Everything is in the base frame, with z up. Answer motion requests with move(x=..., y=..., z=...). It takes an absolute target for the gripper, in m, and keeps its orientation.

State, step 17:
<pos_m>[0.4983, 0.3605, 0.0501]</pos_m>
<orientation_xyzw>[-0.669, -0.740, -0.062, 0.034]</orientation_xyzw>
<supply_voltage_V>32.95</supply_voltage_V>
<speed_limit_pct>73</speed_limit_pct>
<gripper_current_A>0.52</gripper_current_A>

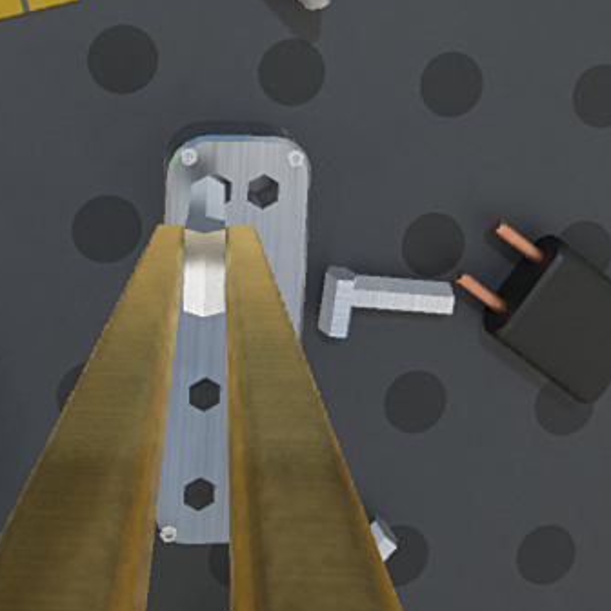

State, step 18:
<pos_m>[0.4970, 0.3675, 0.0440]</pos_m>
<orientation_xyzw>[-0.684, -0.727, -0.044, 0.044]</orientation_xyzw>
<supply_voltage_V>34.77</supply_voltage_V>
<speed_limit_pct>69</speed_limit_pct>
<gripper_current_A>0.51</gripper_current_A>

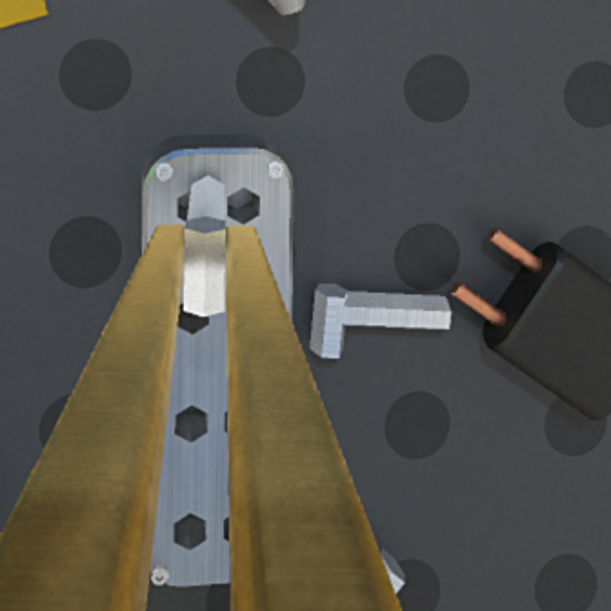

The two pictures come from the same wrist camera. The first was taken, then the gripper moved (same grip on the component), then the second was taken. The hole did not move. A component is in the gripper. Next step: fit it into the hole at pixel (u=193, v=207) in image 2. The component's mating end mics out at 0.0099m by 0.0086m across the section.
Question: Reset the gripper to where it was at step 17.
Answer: move(x=0.4983, y=0.3605, z=0.0501)
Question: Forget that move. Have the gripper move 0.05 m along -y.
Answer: move(x=0.4970, y=0.3175, z=0.0440)
